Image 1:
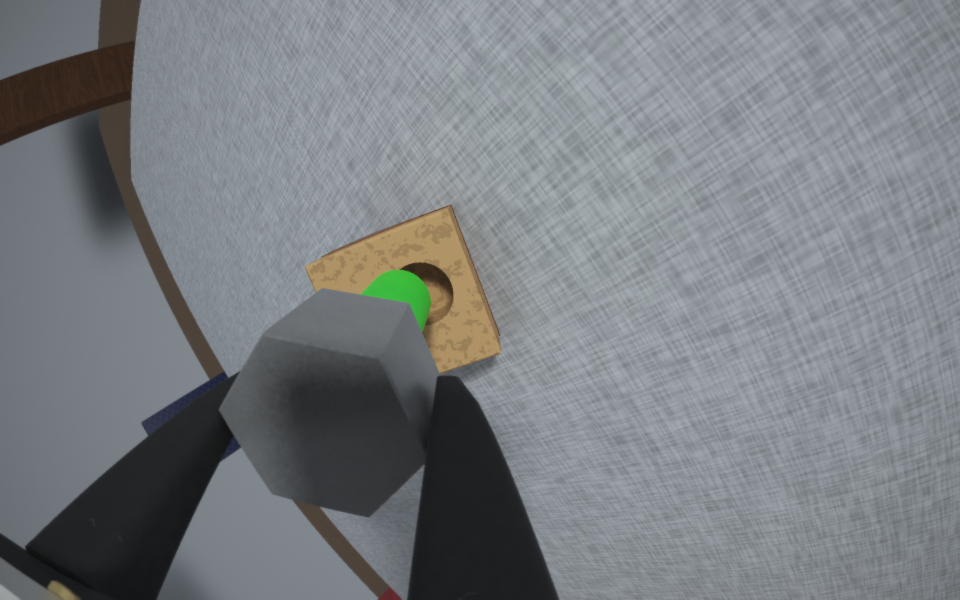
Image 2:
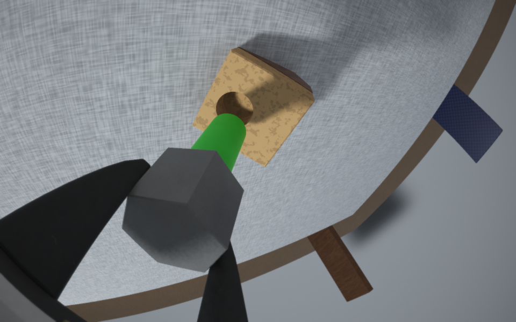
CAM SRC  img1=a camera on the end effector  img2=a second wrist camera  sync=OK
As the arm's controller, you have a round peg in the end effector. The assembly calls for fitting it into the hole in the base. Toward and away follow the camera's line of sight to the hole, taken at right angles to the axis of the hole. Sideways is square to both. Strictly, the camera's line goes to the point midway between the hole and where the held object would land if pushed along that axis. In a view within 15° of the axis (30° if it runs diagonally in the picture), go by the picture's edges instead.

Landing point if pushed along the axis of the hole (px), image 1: (408, 286)
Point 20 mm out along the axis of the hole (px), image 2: (227, 119)

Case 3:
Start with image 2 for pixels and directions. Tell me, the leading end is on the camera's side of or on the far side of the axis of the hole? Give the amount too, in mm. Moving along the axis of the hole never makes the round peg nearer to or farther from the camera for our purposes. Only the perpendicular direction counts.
5.1 mm to the far side

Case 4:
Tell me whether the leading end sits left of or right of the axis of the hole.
Right

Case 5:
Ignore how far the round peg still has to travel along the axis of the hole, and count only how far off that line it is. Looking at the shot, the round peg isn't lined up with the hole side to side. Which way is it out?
Right
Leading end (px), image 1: (398, 301)
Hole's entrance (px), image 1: (420, 294)
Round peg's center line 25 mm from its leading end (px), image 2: (217, 148)
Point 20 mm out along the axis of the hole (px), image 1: (414, 307)
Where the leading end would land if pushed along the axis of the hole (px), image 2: (235, 118)
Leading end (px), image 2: (227, 130)
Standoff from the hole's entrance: 24.2 mm
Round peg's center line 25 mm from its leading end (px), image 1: (385, 322)
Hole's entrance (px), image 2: (234, 110)
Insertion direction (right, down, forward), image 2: [0.13, -0.51, 0.85]
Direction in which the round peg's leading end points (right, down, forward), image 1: [0.00, -0.27, 0.96]

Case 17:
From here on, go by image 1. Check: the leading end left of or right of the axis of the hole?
Left

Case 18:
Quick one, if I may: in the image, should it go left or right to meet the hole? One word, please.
right
